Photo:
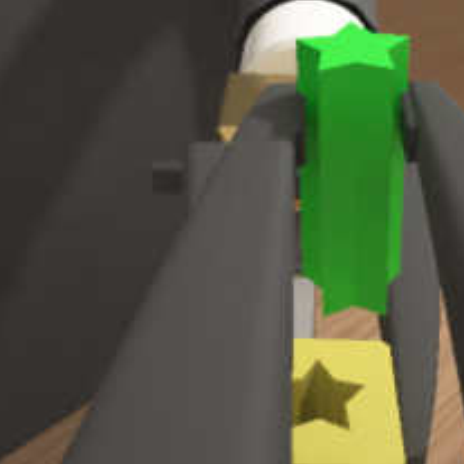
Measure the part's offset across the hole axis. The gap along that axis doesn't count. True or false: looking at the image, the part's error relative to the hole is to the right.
True
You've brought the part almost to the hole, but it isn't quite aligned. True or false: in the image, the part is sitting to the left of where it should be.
False
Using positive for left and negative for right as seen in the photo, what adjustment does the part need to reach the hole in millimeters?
+5.1 mm
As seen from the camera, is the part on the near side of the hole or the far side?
far
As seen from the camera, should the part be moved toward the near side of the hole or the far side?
near
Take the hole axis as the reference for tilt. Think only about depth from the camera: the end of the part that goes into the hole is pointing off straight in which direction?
Away from the camera
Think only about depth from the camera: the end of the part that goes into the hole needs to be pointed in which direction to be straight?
Toward the camera
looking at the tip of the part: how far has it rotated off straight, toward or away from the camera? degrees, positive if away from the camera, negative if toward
+5°
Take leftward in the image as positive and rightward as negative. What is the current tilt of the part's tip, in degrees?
-4°
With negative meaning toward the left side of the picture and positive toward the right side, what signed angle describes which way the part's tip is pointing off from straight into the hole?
+4°
